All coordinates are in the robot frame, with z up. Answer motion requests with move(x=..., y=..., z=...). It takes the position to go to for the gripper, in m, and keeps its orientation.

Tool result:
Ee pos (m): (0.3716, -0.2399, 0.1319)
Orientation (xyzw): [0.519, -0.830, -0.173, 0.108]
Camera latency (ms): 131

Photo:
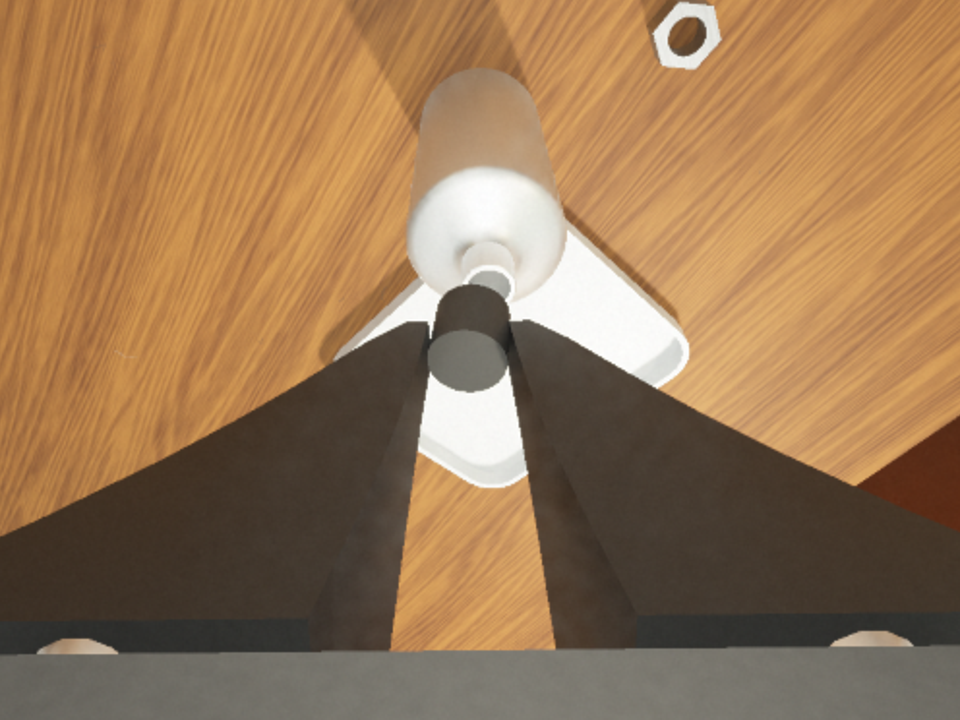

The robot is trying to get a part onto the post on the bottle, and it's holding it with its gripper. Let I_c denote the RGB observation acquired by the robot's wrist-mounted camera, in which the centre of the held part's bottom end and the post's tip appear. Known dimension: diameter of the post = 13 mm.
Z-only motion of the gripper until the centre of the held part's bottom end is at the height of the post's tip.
move(x=0.3716, y=-0.2399, z=0.1189)
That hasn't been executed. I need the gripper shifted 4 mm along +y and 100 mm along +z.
move(x=0.3716, y=-0.2359, z=0.2319)
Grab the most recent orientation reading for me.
[0.519, -0.830, -0.173, 0.108]
